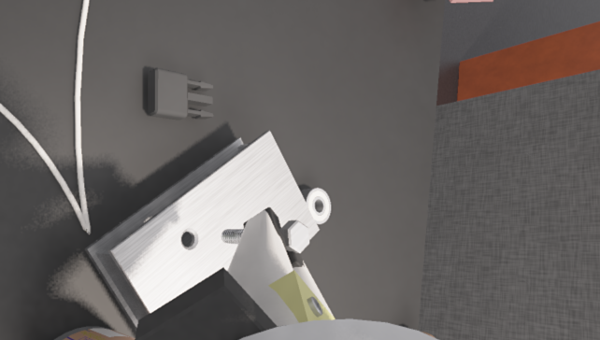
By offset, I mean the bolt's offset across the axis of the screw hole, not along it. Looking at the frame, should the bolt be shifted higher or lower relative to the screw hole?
Lower
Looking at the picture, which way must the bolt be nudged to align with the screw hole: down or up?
Down
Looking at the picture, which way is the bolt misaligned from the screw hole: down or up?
Up
